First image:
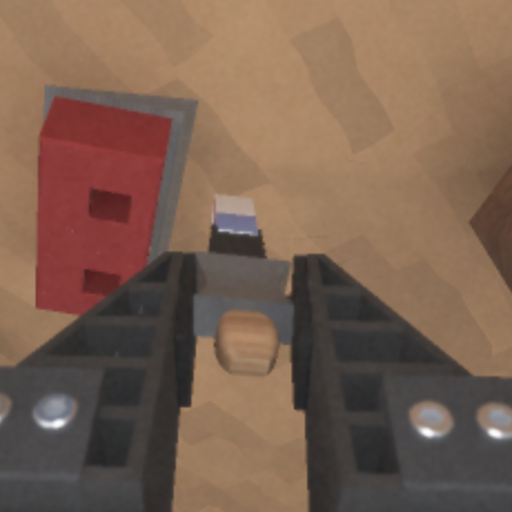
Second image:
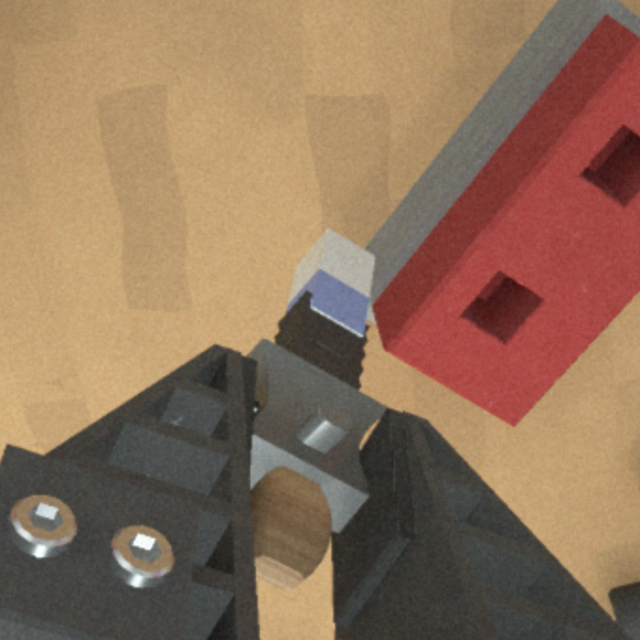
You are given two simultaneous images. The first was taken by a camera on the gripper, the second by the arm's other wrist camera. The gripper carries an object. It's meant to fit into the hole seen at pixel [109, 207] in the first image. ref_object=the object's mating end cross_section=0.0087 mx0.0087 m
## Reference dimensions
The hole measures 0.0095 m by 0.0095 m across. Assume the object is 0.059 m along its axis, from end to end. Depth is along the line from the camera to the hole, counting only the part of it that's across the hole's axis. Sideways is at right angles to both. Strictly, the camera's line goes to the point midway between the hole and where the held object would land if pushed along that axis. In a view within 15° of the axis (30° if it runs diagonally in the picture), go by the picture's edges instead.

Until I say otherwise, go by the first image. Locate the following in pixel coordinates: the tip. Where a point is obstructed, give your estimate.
[230, 212]
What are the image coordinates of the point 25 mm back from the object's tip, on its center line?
[237, 265]
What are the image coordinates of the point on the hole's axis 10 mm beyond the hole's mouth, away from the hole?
[101, 236]
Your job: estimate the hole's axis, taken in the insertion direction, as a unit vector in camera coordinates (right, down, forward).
[0.06, -0.69, 0.72]
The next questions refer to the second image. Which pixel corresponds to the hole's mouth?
[503, 308]
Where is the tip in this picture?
[336, 258]
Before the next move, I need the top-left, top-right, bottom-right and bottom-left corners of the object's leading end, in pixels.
[328, 228], [373, 255], [343, 288], [299, 262]
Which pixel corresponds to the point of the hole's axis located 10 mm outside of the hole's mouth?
[518, 338]
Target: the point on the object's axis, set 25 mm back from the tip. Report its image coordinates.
[314, 371]
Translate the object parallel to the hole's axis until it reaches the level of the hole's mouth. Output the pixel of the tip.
[335, 254]
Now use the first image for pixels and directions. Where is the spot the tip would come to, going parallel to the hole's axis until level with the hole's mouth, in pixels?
[230, 207]
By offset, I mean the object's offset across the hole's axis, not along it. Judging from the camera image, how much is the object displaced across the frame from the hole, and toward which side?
28.4 mm toward the right
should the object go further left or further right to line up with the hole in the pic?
further left
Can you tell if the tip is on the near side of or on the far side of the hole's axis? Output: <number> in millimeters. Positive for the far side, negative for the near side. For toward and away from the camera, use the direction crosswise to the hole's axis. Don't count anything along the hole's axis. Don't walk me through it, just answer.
-6.6
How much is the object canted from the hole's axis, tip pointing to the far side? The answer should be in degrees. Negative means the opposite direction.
18
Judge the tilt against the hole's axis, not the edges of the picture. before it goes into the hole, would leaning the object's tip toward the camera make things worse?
no
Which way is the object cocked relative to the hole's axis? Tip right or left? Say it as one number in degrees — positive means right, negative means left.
-3
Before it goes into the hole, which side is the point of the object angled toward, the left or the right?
It's angled toward the left.
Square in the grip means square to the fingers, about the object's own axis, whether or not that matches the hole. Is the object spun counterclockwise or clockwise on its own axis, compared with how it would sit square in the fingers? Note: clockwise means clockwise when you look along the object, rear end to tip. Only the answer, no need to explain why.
Clockwise
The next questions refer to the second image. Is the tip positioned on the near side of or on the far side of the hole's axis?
Near side
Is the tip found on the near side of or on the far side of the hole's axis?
Near side
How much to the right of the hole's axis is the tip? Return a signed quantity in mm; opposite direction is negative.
-21.4
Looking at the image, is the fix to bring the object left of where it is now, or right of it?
The fix is to bring it right.
